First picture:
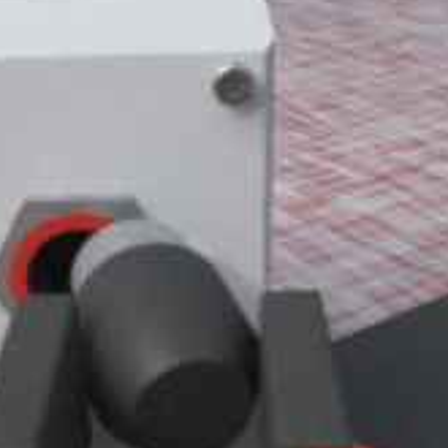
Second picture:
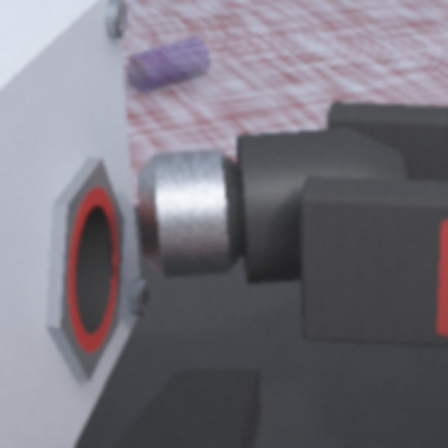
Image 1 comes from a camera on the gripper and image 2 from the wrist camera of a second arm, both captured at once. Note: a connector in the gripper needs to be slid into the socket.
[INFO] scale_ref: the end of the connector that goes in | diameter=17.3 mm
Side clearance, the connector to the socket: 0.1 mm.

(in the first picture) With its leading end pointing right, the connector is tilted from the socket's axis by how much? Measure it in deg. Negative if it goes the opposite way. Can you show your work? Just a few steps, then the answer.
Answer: Leading end at x=130, y=268
30 mm back along its center line: x=180, y=383
If it were straight, that would be at x=112, y=390
The difference has a component of 64.6 px right
At about 8.85 px/mm, that's 64.6 / 8.85 = 7.3 mm
Its rear end leans asin(7.3 / 30) = 14° that way, so its leading end points left
Answer: -14

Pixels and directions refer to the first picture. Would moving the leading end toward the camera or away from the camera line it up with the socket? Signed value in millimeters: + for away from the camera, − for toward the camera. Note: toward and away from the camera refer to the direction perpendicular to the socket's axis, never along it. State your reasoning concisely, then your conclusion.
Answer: The first picture: leading end at x=130, y=268, socket at x=85, y=282
The second picture: leading end at x=140, y=216, socket at x=94, y=269
Let g be the gap along the axis, d the offset away from the first picture's camera, and s the offset to the right in the first picture
s ≈ 6.0 mm
In the first picture it looks -3.4 mm out along the axis: 0.48 g + 0.88 d - 0.04 s = -3.4
In the second picture it looks 5.9 mm out along the axis: 0.95 g + 0.08 d + 0.29 s = 5.9
Solving: g = 4.9 mm, d = -6.3 mm
Answer: +6.3

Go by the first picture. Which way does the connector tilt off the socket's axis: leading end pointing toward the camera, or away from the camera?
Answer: Away

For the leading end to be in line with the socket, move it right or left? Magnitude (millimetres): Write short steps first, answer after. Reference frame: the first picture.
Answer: Leading end at x=130, y=268, socket at x=85, y=282
Gap along the axis ≈ 4.9 mm
Pushed straight in, it lands at x=133, y=253
Its miss has a component of 41.4 px right
Scale that way ≈ 6.89 px/mm
Offset = 41.4 / 6.89 = 6.0 mm
Answer: Left, 6.0 mm
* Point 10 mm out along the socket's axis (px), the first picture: x=77, y=316
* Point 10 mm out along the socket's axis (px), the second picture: x=166, y=273
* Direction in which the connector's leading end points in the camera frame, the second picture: [-0.99, 0.07, -0.15]
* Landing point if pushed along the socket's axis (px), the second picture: x=107, y=215
